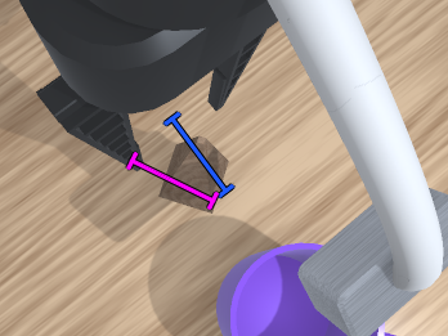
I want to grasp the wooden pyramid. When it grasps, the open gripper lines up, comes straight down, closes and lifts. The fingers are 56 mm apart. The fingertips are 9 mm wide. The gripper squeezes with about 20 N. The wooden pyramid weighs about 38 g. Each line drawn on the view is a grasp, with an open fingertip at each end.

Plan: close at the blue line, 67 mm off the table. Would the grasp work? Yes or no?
Yes
